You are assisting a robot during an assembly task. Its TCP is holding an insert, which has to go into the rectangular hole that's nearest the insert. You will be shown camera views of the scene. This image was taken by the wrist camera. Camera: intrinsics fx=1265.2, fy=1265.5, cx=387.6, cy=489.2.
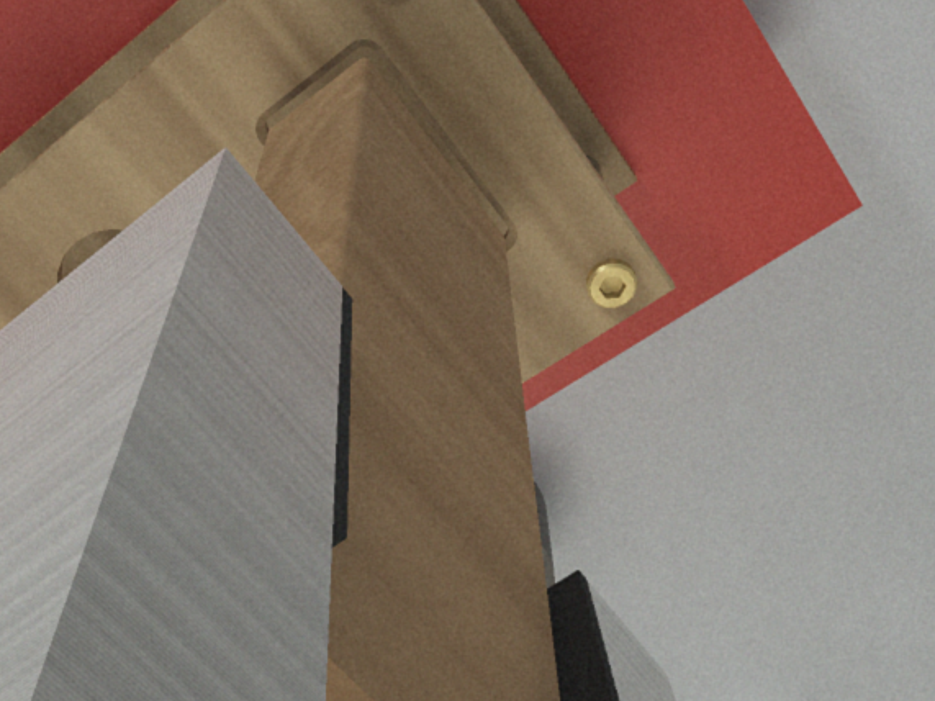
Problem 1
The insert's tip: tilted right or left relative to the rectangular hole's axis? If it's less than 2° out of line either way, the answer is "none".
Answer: none
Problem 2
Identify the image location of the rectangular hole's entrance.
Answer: (389, 183)
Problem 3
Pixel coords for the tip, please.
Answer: (389, 188)
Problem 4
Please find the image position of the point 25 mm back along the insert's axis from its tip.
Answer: (382, 290)
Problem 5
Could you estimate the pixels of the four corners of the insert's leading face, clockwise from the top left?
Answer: (265, 132), (365, 54), (507, 241), (410, 306)
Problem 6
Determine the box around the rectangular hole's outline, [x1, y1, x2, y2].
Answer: [259, 43, 513, 307]
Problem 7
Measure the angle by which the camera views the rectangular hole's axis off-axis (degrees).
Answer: 22
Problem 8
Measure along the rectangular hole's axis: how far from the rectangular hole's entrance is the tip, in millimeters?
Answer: 2 mm
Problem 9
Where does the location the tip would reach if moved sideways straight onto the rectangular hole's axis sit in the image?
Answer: (389, 189)
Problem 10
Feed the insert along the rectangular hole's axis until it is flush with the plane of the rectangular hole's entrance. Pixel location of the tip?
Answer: (389, 182)
